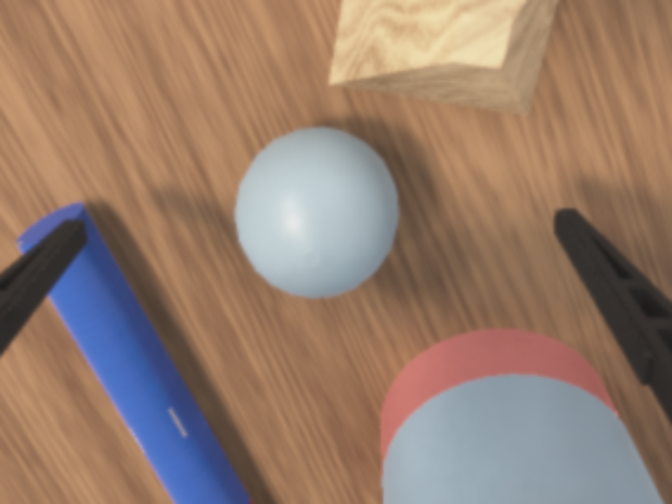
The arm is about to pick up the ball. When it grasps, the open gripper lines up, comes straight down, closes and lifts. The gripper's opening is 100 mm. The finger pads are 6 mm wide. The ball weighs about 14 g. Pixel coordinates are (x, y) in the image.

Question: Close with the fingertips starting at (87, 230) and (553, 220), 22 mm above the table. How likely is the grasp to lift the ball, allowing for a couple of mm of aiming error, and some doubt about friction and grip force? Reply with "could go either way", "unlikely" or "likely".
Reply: could go either way
